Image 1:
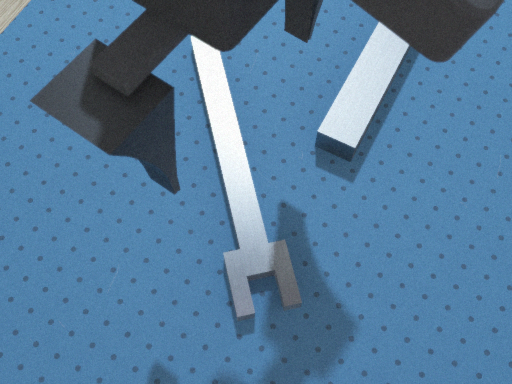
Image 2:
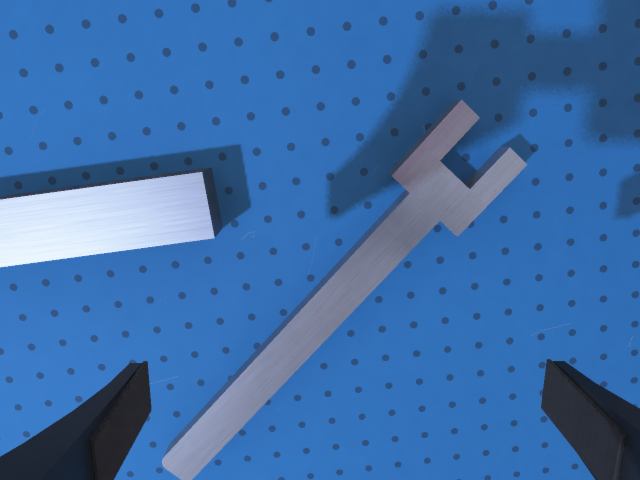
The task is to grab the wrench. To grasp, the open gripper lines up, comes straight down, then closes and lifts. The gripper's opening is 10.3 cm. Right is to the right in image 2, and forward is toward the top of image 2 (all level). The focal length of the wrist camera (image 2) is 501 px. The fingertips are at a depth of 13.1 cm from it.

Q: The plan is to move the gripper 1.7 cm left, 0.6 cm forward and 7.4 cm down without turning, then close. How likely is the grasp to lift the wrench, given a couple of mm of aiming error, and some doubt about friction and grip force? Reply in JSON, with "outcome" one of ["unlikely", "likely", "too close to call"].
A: {"outcome": "likely"}

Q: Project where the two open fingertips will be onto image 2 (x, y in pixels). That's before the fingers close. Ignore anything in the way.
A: (162, 276) and (419, 275)

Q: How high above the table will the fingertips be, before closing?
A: 0.2 cm
